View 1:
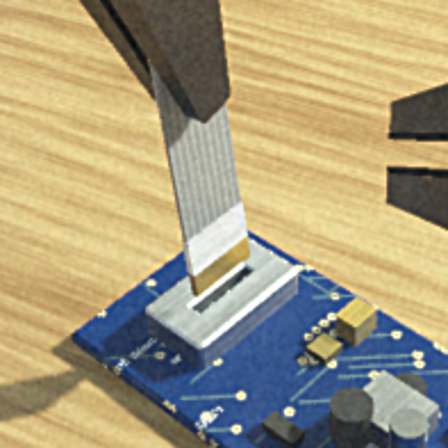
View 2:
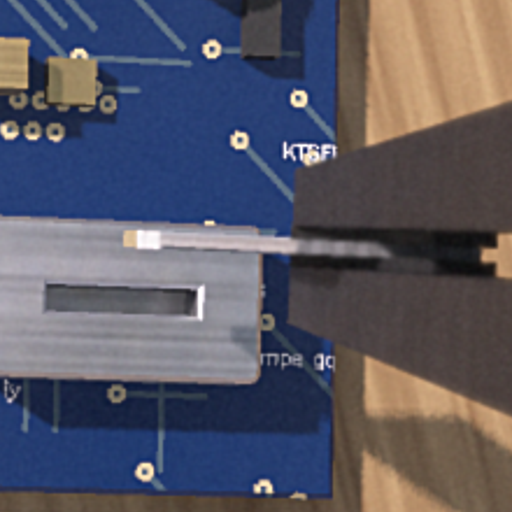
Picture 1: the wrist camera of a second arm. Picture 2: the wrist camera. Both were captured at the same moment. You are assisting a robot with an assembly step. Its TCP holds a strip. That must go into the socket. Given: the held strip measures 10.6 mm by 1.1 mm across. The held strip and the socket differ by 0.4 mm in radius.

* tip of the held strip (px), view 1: (222,275)
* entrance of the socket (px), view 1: (222,287)
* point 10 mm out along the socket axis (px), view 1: (218,237)
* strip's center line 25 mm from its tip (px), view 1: (196,130)
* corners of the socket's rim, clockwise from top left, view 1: (190,305), (243,263), (253,269), (199,312)
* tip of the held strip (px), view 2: (196,241)
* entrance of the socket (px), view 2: (123,299)
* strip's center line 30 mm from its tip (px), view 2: (334,248)
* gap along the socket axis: 8 mm
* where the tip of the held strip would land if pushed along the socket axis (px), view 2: (170,249)
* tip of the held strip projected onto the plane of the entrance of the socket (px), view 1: (224,313)

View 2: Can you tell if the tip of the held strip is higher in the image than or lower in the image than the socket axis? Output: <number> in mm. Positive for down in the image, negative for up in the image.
-4

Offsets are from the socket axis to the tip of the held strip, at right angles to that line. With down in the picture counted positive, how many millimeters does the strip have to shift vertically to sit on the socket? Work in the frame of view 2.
4 mm

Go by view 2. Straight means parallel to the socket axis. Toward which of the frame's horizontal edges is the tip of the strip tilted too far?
Toward the top edge

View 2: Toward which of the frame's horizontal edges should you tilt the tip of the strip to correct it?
Toward the bottom edge

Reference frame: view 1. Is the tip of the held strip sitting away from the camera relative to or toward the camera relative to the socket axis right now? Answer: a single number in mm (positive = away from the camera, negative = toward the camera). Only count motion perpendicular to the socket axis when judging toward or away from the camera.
-5
